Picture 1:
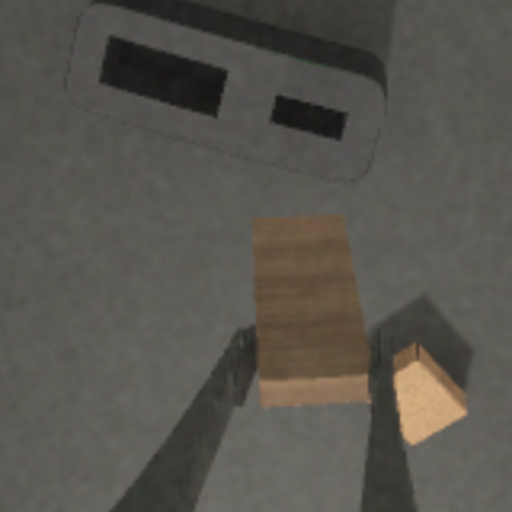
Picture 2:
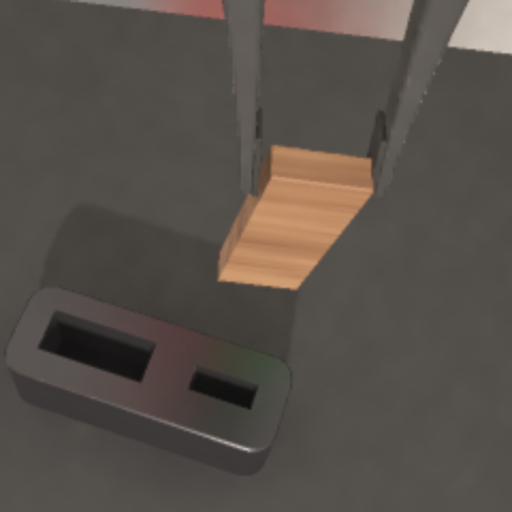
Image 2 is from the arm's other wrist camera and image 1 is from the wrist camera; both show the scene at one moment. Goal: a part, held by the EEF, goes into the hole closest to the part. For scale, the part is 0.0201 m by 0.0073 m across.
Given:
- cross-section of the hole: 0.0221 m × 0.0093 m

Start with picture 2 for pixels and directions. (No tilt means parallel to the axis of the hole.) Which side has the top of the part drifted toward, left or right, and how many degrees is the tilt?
Right, 8°
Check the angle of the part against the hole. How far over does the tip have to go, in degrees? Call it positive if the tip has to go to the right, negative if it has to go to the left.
+8°
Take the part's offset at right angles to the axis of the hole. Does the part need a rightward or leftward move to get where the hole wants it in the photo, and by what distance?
Leftward, 2.4 mm
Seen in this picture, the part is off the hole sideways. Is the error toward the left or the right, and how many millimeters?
Toward the right, 2.4 mm
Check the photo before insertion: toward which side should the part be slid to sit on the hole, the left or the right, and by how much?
The left, 2.4 mm
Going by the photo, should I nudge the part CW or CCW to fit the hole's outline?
Nudge it 16° CW.
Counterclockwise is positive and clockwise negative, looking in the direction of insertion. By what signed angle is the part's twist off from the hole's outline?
+16°
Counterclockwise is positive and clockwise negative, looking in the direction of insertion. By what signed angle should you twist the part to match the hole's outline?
-16°
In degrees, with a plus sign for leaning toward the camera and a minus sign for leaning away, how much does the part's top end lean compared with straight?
+6°
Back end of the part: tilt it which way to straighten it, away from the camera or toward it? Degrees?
Away from the camera, 6°
